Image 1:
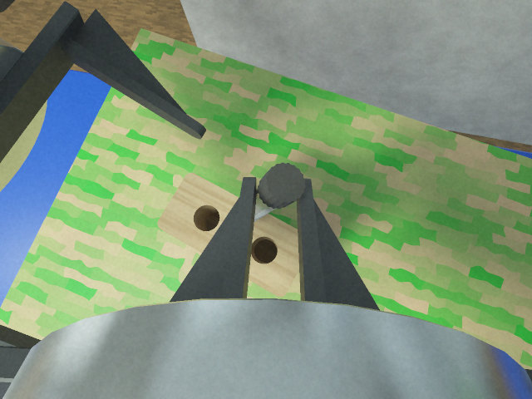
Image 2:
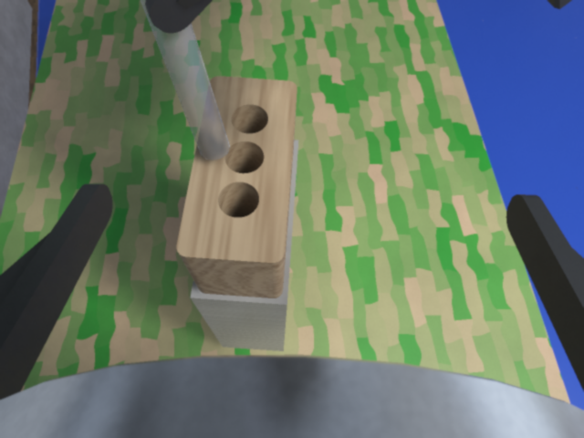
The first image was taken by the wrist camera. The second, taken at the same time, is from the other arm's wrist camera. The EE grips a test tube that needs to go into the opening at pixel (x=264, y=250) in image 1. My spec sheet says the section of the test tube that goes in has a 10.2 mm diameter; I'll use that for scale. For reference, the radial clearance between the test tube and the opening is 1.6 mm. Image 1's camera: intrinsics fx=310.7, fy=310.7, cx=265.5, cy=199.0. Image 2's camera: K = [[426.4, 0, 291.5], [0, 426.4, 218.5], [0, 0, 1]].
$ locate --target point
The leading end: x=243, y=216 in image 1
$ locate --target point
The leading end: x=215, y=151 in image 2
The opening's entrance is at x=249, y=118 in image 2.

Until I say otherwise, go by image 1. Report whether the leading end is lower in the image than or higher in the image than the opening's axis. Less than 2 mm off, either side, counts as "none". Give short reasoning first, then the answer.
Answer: Leading end at x=243, y=216, opening at x=264, y=250
Gap along the axis ≈ 2.4 mm
Pushed straight in, it lands at x=244, y=217
Its miss has a component of 33.0 px up in the image
Scale that way ≈ 2.0 px/mm
Offset = 33.0 / 2.0 = 16.5 mm
Answer: Higher
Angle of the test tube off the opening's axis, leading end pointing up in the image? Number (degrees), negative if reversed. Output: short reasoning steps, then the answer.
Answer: Leading end at x=243, y=216
50 mm back along its center line: x=272, y=193
If it were straight, that would be at x=229, y=198
The difference has a component of 6.5 px up in the image
At about 2.85 px/mm, that's 6.5 / 2.85 = 2.3 mm
Its rear end leans asin(2.3 / 50) = 3° that way, so its leading end points down in the image
Answer: -3
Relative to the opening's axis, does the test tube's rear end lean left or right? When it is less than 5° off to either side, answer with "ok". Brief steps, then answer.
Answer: Leading end at x=243, y=216
50 mm back along its center line: x=272, y=193
If it were straight, that would be at x=229, y=198
The difference has a component of 42.7 px right
At about 2.9 px/mm, that's 42.7 / 2.9 = 14.7 mm
Its rear end leans asin(14.7 / 50) = 17° that way, so its leading end points left
Answer: Right
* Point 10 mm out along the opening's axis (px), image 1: x=263, y=249
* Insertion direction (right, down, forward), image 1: [0.03, 0.18, 0.98]
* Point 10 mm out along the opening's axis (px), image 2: x=248, y=99
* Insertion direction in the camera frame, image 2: [-0.03, 0.44, 0.90]
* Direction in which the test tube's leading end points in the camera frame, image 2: [0.14, 0.65, 0.75]
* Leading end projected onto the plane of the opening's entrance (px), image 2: x=216, y=155
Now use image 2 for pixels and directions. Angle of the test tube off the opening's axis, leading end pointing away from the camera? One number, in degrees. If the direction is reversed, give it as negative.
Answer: -16
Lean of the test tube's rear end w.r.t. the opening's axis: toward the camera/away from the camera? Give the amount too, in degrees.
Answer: Away, 16°
